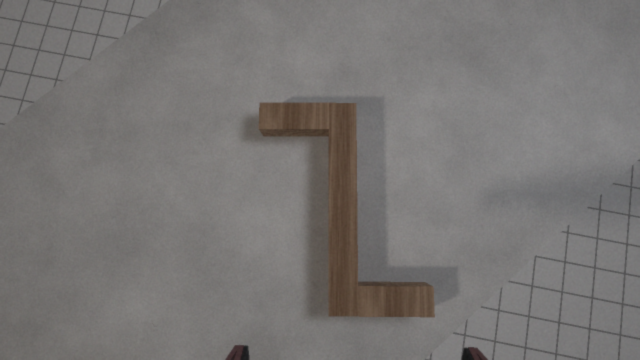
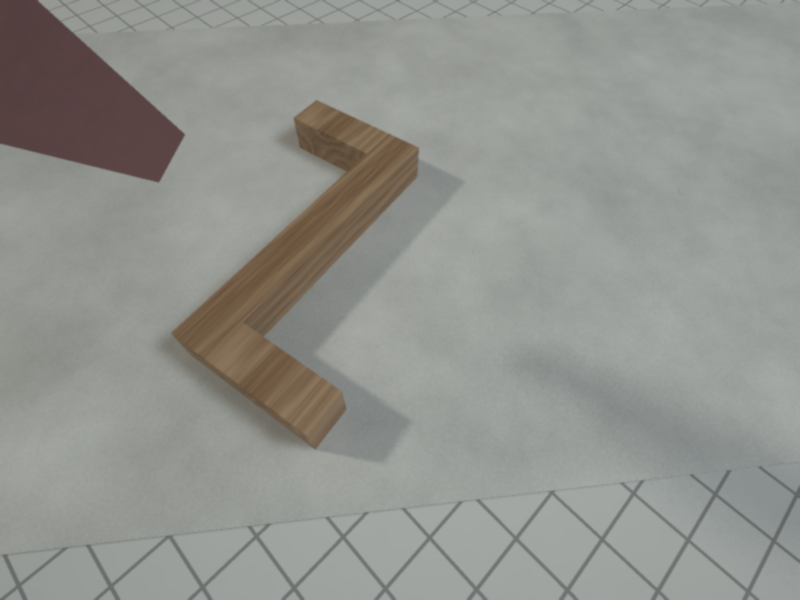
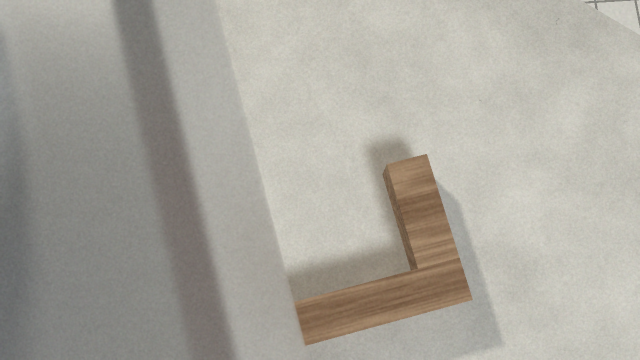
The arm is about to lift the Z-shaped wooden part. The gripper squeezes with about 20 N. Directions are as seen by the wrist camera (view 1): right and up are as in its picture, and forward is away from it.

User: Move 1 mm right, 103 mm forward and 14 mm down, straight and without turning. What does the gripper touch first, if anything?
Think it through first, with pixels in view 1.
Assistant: Path of the gripper's tip: (355, 355) to (339, 293)
Height above the table: 105 mm to 1 mm
After 86 mm, a finger hits the Z-shaped wooden part at (405, 306).
Answer: The Z-shaped wooden part

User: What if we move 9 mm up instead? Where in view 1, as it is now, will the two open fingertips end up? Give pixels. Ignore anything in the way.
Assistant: (249, 326) and (461, 328)

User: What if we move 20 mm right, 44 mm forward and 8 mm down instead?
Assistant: (314, 321) and (465, 323)

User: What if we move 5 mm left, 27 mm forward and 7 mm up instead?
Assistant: (251, 301) and (421, 303)
